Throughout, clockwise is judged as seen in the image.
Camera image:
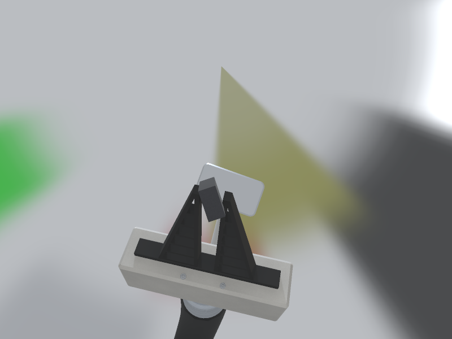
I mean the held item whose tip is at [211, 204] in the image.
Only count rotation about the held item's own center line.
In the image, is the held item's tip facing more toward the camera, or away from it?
Toward

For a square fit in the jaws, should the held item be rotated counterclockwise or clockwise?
Clockwise

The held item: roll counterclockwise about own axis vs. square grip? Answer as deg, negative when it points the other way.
30
